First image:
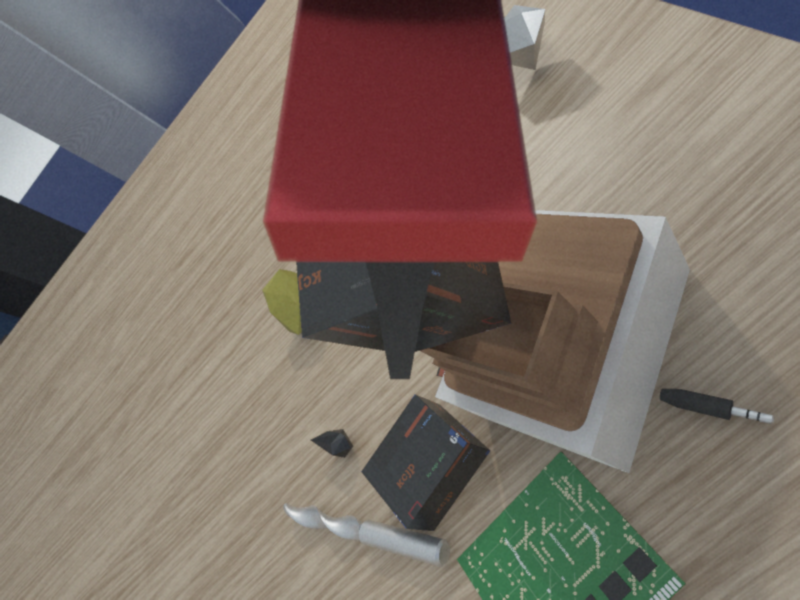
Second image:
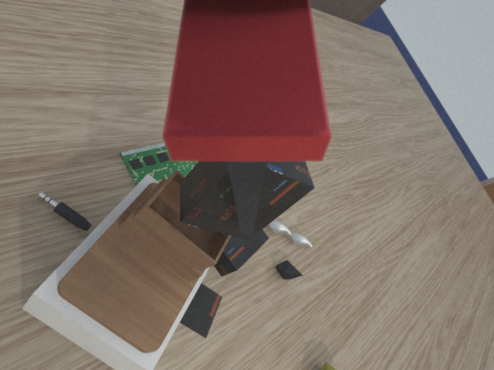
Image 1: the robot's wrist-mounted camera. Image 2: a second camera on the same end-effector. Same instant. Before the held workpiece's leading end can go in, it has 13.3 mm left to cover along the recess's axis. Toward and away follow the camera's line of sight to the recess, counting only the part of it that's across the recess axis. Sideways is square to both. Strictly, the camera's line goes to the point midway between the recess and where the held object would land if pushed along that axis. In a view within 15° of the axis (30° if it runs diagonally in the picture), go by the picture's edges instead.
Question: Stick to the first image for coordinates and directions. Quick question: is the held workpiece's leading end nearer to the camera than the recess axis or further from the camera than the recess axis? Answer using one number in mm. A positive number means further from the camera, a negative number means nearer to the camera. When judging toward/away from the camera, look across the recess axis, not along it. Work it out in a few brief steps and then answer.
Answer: The first image: leading end at (450, 306), recess at (480, 321)
The second image: leading end at (214, 212), recess at (195, 215)
Let g be the gap along the axis, d the offset away from the first image's camera, and s the offset downward in the first image
s ≈ 1.6 mm
In the first image it looks 11.6 mm out along the axis: 0.58 g + 0.81 d - 0.01 s = 11.6
In the second image it looks 4.8 mm across the axis (down is positive): 1.0 d + 0.03 s = 4.8
Solving: g = 13.4 mm, d = 4.8 mm
Answer: +4.8

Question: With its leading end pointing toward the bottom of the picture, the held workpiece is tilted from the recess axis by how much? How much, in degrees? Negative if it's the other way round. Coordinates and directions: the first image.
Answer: -9

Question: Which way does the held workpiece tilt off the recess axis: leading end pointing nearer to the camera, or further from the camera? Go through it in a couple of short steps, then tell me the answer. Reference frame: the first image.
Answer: Leading end at (450, 306)
50 mm back along its center line: (354, 275)
If it were straight, that would be at (356, 241)
The difference has a component of 14.6 px nearer to the camera
At about 2.32 px/mm, that's 14.6 / 2.32 = 6.3 mm
Its back end leans asin(6.3 / 50) = 7° that way, so its leading end points further from the camera
Answer: Further

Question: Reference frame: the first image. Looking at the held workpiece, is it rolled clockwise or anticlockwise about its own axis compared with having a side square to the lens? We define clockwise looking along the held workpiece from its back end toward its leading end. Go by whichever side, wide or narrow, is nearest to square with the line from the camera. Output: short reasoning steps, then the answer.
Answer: Across its leading end, its midline runs from (444, 273) to (456, 340)
Square to the camera, that would run from (461, 272) to (439, 339)
So it's rolled about 32° anticlockwise
Answer: Anticlockwise

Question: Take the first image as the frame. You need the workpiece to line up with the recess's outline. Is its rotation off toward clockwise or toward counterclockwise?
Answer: It's off toward counterclockwise.

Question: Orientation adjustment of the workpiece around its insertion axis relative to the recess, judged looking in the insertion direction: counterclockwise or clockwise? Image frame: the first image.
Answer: clockwise
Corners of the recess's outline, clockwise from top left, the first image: (444, 276), (552, 294), (524, 376), (418, 345)
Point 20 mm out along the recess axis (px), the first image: (451, 301)
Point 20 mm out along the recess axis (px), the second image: (214, 202)
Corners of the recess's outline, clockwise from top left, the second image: (177, 172), (235, 223), (214, 260), (148, 206)
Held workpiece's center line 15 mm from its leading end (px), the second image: (230, 197)
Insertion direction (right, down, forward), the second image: [-0.59, 0.41, 0.69]
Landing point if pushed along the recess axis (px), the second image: (202, 221)
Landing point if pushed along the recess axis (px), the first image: (469, 319)

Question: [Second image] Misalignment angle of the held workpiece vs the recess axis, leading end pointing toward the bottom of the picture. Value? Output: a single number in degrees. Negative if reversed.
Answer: +7

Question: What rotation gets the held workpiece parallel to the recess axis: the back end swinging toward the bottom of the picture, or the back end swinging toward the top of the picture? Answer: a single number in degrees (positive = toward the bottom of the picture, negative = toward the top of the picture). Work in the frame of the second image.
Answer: +7
